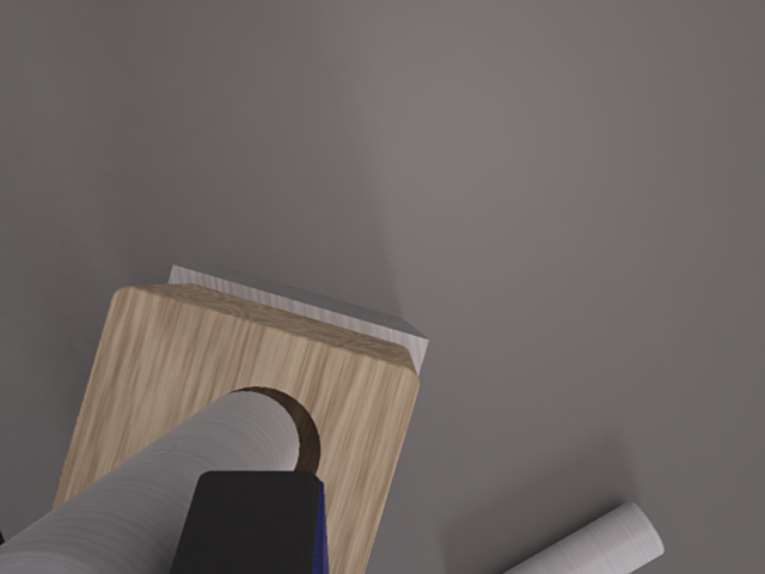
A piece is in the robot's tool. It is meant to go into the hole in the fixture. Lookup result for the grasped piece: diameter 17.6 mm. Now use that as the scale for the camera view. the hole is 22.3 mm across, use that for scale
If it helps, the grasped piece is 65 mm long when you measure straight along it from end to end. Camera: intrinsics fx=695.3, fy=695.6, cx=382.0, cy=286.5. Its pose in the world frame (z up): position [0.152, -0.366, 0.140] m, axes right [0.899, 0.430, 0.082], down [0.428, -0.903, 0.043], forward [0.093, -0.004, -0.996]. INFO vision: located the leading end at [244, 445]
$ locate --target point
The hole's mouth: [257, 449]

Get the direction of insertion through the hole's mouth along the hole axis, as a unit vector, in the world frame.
[0.08, 0.01, -1.00]

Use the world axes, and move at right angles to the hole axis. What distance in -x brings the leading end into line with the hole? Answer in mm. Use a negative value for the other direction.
-2

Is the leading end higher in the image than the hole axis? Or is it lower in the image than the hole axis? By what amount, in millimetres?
Higher, 3 mm

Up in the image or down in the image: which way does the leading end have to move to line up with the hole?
Down

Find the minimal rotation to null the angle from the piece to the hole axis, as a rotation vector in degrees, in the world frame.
[-1, 1, 0]

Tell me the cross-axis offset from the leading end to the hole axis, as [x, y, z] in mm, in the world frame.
[1.6, -2.7, 0.1]

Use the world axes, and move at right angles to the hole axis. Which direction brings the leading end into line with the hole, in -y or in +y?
-y

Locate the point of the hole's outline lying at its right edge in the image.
[320, 449]

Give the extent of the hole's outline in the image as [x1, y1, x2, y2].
[194, 386, 320, 512]

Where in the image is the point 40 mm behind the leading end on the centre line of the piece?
[157, 541]

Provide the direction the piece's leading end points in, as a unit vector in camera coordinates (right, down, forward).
[0.03, -0.02, 1.00]

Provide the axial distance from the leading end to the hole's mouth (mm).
10 mm

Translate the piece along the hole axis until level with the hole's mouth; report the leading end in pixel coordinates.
[255, 432]
